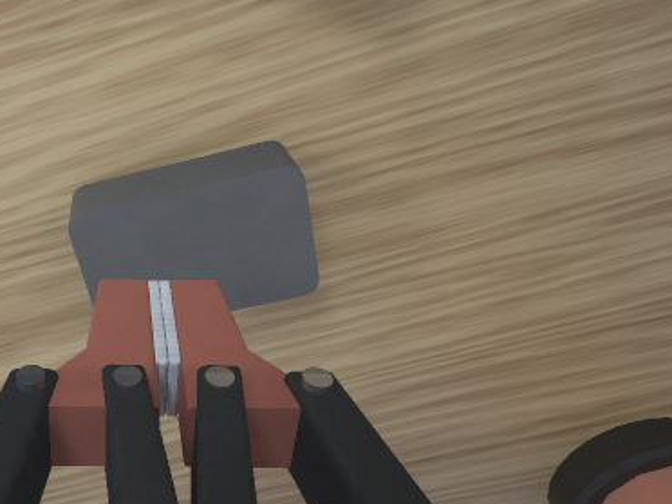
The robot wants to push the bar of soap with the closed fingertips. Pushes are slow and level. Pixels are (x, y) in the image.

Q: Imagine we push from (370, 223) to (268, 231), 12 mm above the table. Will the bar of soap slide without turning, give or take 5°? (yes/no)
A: yes
